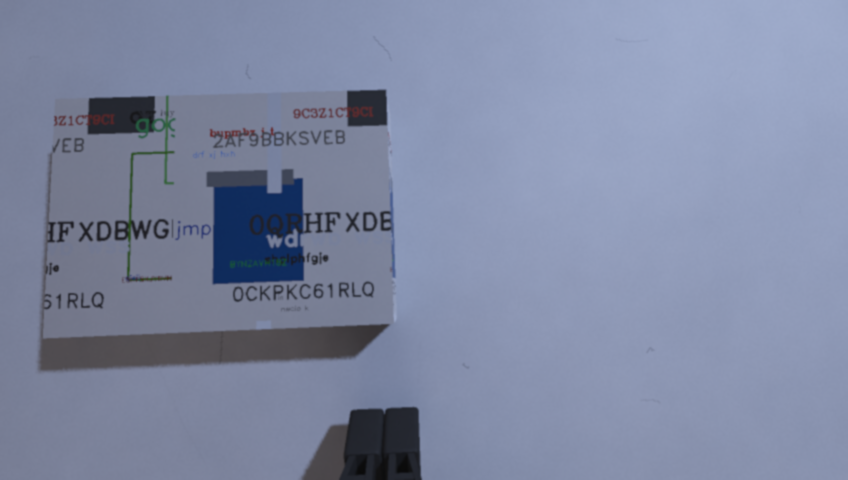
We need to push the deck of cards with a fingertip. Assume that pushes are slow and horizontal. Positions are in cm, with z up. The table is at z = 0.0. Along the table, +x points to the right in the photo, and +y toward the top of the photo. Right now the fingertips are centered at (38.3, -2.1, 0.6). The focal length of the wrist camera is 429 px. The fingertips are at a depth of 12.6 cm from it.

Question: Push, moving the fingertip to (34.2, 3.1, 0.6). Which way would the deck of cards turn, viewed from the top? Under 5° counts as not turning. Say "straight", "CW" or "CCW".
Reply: straight

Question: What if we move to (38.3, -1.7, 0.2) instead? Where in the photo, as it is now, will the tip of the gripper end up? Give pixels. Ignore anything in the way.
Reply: (387, 411)

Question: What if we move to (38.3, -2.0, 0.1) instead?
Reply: (387, 421)

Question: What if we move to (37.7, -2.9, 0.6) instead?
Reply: (363, 461)

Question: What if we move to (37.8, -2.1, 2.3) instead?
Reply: (361, 453)
